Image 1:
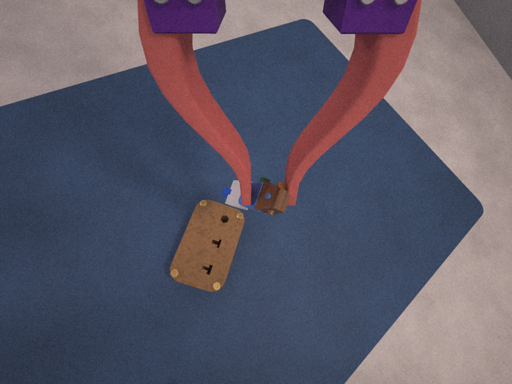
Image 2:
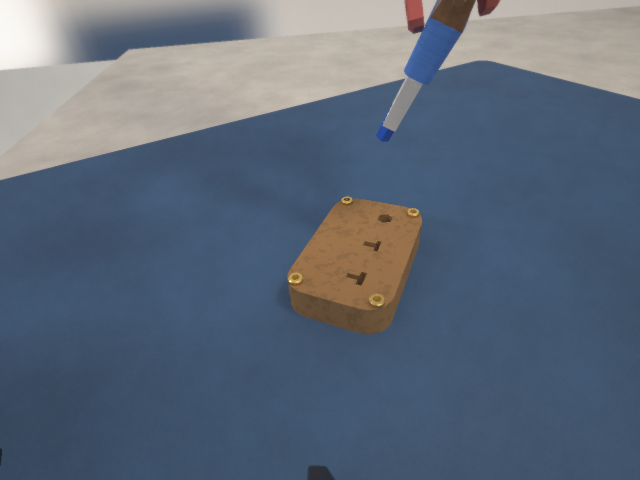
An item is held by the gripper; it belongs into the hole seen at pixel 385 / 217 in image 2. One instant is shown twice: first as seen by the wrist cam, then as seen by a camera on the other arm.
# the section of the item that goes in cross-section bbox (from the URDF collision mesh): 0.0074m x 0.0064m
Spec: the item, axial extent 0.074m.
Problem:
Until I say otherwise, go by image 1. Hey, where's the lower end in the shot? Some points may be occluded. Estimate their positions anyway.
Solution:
[225, 192]
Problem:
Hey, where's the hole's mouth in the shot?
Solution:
[224, 218]
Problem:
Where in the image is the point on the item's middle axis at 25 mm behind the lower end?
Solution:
[239, 194]
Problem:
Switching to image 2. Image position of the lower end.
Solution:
[383, 136]
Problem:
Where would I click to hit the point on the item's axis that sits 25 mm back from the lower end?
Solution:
[406, 94]
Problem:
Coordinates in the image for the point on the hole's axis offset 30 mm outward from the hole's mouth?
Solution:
[388, 163]
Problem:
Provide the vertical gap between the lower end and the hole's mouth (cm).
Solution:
3.80
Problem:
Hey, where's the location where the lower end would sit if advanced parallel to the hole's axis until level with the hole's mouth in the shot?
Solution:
[379, 205]
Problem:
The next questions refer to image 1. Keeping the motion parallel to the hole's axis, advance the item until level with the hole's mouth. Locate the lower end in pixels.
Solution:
[222, 207]
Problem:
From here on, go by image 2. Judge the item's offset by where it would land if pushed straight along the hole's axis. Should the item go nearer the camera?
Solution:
Yes
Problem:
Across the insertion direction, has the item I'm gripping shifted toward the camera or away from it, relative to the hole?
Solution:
It has shifted away from the camera.
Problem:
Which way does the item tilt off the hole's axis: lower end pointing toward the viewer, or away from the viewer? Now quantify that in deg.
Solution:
22 degrees away
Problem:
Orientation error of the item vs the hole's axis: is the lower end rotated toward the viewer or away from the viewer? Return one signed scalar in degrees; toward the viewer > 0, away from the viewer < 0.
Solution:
-22
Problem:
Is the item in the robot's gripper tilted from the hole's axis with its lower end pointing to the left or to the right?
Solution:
left
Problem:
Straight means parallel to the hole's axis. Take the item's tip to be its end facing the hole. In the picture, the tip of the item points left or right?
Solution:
left
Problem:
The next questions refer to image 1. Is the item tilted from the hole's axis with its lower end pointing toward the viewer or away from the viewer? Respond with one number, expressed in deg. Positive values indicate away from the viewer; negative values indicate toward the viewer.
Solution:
+19
